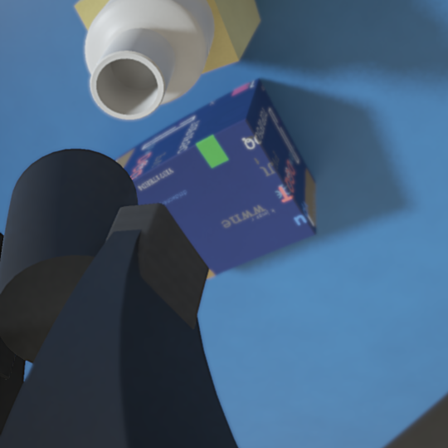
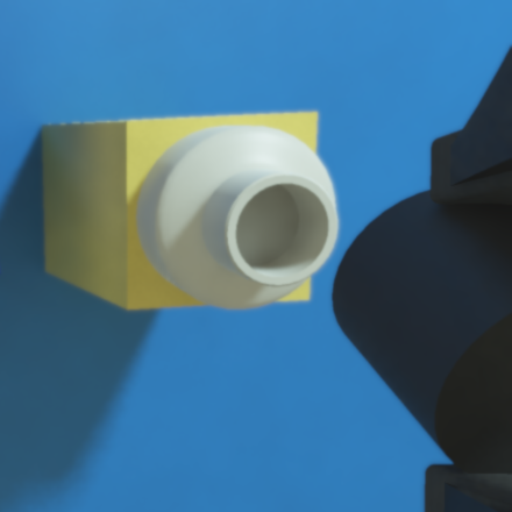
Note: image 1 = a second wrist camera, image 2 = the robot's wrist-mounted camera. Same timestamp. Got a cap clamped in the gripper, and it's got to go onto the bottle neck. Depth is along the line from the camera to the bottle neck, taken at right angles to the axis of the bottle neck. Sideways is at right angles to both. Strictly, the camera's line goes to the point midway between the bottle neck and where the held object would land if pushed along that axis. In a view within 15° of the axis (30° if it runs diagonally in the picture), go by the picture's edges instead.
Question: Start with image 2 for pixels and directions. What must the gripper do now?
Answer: Tilt the cap's back end 17.1° toward the top of the picture and 5.6° nearer to the camera, pivoting on its leading end. Move the cap 2.1 mm nearer to the camera. Then guide it straight on.
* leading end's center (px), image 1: (73, 208)
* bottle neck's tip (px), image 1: (126, 87)
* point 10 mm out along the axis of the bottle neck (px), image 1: (116, 109)
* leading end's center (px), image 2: (428, 275)
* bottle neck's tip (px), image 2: (282, 230)
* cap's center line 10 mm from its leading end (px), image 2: (469, 311)
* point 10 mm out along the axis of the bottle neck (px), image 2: (305, 237)
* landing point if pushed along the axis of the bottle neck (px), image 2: (291, 235)
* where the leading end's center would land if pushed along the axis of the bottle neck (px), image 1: (126, 80)
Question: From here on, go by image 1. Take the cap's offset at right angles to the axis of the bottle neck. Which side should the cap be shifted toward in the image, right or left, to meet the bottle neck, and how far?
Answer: Right, 0.9 mm
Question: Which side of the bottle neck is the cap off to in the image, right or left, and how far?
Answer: Left, 0.9 mm
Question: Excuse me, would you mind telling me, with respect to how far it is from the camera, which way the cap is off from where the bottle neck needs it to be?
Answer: Too near the camera
